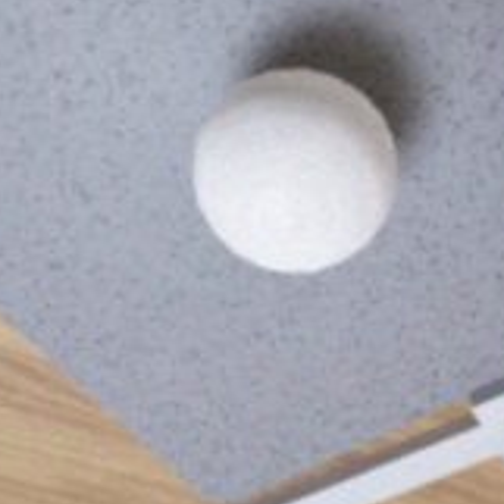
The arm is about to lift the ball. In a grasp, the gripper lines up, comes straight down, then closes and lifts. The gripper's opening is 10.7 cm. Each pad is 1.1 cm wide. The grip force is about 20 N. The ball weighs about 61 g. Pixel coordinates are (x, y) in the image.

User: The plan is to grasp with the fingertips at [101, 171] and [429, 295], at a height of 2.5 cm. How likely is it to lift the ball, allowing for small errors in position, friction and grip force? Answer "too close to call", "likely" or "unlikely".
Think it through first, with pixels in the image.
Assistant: Way in: clear.
The fingers overlap it by 2.3 cm from their tips.
They meet a corner or a slope.
That's too steep for friction to hold.
Answer: unlikely
